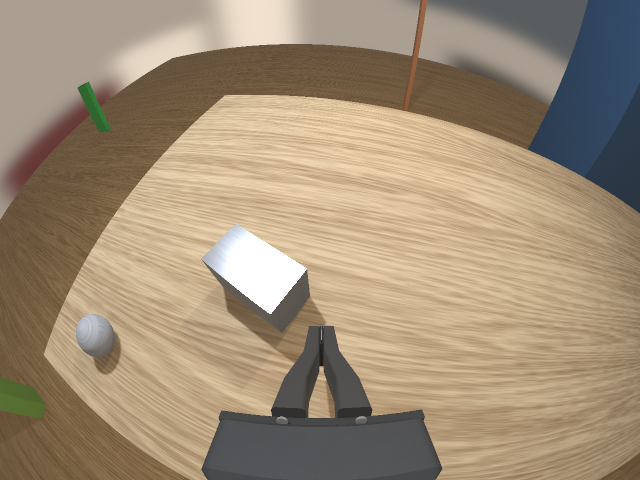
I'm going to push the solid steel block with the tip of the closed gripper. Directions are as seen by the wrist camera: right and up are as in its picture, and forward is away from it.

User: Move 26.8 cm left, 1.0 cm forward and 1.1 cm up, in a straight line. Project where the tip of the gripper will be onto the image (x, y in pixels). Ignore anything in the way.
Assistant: (76, 293)

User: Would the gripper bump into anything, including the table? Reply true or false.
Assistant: false
